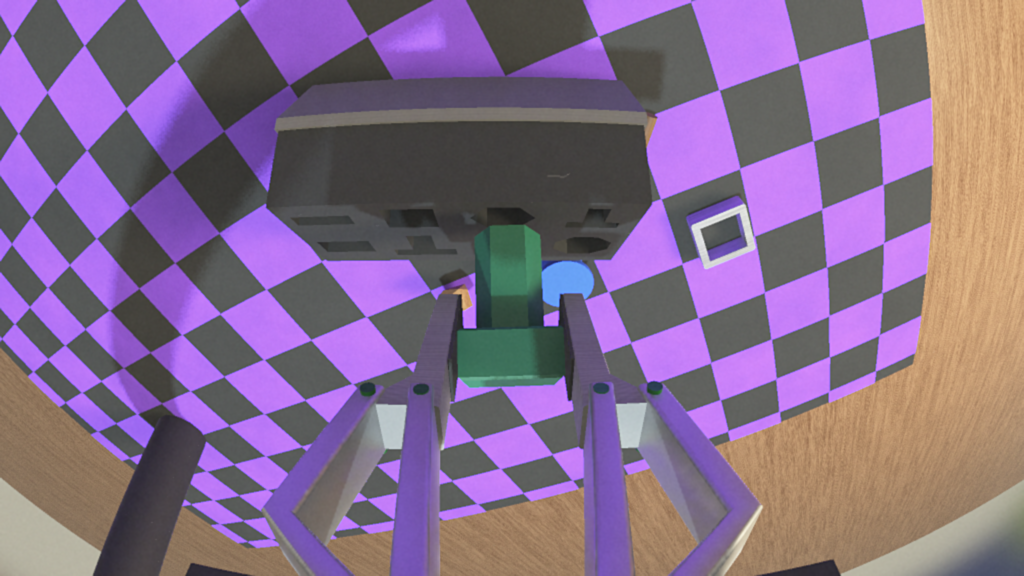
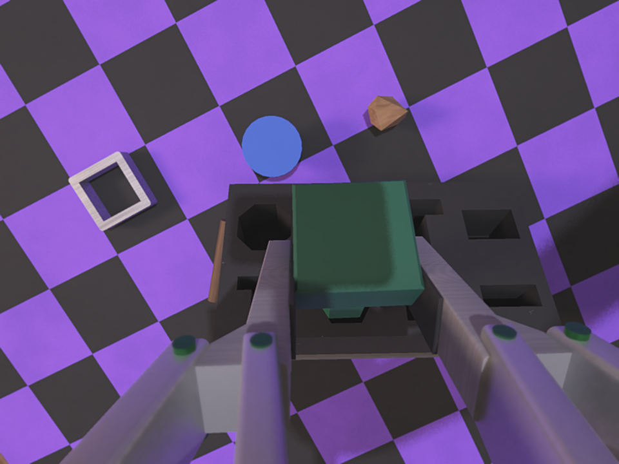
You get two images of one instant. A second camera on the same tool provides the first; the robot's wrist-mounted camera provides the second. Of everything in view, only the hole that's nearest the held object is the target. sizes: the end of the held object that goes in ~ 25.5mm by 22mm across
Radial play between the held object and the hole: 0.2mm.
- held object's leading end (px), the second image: (342, 291)
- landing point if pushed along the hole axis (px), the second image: (340, 297)
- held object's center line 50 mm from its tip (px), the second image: (352, 241)
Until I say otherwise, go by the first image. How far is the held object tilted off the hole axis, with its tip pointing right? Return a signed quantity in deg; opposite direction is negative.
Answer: -1.5
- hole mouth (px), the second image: (345, 297)
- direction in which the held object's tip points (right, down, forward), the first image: [-0.03, -0.97, 0.26]
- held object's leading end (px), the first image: (507, 235)
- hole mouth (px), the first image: (502, 217)
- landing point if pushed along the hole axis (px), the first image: (507, 218)
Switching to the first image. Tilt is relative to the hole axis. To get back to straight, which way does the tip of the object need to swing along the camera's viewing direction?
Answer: Toward the camera
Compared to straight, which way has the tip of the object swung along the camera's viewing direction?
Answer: Away from the camera
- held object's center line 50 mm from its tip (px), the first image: (511, 364)
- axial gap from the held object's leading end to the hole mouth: 7.4 mm
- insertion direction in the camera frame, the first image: [-0.01, -0.98, 0.21]
